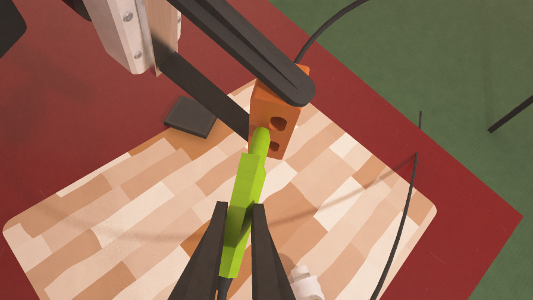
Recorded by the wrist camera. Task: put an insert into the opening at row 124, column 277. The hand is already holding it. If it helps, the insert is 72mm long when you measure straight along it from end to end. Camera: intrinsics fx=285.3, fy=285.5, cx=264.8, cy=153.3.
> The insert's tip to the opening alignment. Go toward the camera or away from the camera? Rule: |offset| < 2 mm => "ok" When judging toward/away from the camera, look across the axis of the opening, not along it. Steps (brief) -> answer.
Tip at [263, 132], opening at [277, 124]
Gap along the axis ≈ 1.8 mm
Pushed straight in, it lands at [264, 129]
Its miss has a component of 8.7 px away from the camera
Scale that way ≈ 0.87 px/mm
Offset = 8.7 / 0.87 = 10.0 mm
Final answer: Toward

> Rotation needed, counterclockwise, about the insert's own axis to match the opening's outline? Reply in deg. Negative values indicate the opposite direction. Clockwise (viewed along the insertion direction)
-11

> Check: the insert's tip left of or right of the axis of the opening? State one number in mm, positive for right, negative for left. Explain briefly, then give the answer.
Tip at [263, 132], opening at [277, 124]
Gap along the axis ≈ 1.8 mm
Pushed straight in, it lands at [264, 129]
Its miss has a component of 11.9 px left
Scale that way ≈ 1.94 px/mm
Offset = 11.9 / 1.94 = 6.1 mm
Final answer: -6.1

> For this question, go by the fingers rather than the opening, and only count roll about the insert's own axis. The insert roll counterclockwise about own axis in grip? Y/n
Yes

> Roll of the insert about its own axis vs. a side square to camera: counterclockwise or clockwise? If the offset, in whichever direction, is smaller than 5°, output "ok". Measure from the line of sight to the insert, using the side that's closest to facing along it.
Counterclockwise

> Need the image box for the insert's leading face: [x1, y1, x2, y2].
[256, 126, 270, 138]

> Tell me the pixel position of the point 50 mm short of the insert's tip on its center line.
[238, 227]

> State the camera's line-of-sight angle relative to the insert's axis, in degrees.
65°

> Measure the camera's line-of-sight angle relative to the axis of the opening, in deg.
63°

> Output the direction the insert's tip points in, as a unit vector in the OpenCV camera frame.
[0.23, -0.90, 0.36]

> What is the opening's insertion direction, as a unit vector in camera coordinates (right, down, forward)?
[0.23, -0.91, 0.36]

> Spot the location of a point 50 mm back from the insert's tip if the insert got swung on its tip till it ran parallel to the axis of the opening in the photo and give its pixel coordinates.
[238, 227]
